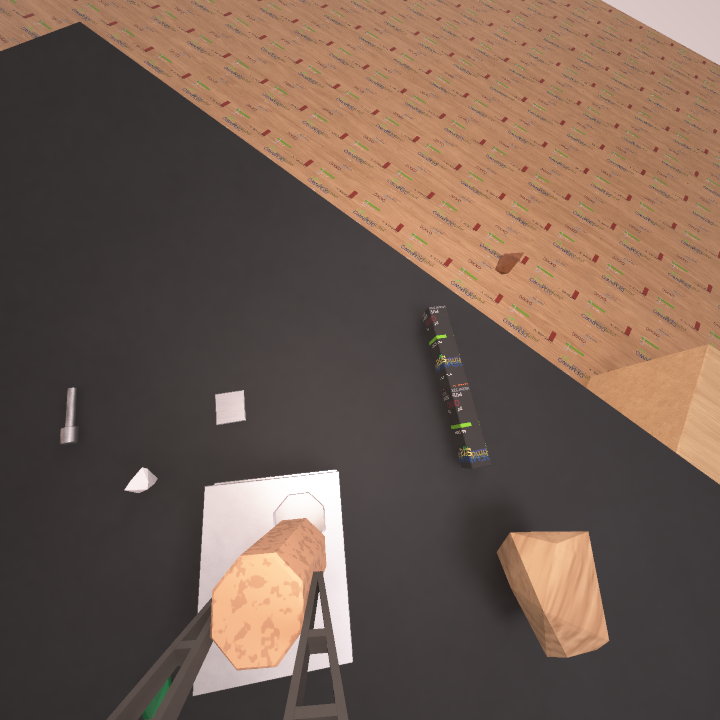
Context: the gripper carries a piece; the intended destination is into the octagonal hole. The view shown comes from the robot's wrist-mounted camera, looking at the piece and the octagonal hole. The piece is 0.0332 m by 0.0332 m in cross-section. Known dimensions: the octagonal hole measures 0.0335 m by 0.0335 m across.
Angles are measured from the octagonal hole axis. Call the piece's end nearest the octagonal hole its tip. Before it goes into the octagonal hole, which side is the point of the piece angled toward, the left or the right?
It's angled toward the right.
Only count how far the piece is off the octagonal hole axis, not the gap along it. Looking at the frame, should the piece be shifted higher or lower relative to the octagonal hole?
Higher
